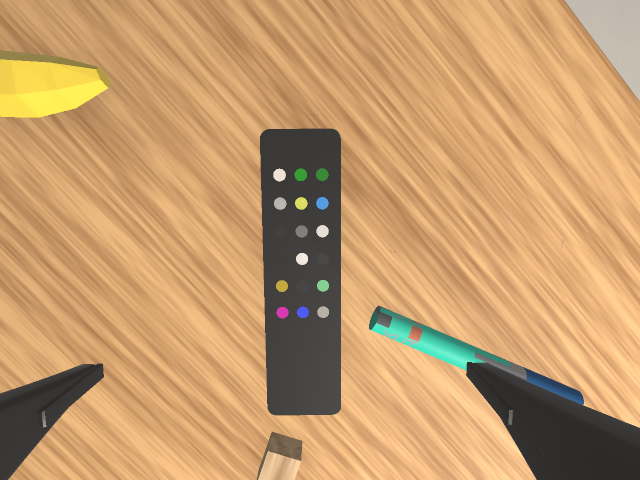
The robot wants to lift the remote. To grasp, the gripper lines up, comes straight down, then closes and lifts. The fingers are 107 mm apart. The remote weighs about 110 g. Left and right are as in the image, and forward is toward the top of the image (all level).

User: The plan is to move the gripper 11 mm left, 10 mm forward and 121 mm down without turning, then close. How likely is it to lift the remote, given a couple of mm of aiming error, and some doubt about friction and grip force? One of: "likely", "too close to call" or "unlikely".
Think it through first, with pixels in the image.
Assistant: Open fingertips: [197, 262] and [371, 261]
Their height above the table: 5 mm
Way in: clear.
The fingers overlap it by 13 mm from their tips.
Width at the pads: 45 mm
Once gripped, the pads press on it head-on.
Weight: about 110 g
Center of mass: [303, 275], 9 mm horizontally from the middle of where it's gripped
The pads can hold that.
Answer: likely

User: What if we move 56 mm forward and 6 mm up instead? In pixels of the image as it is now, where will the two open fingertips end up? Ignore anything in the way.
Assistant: [76, 178] and [485, 177]

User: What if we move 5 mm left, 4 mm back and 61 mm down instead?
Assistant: [169, 314] and [401, 313]

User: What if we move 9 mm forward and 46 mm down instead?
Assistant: [165, 296] and [423, 295]

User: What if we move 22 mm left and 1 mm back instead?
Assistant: [29, 374] and [391, 372]

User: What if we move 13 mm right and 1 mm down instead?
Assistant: [151, 367] and [508, 366]

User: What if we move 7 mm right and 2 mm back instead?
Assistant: [127, 375] and [488, 374]

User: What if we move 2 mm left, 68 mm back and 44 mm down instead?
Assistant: [168, 471] and [414, 470]

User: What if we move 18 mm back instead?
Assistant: [109, 427] and [464, 425]
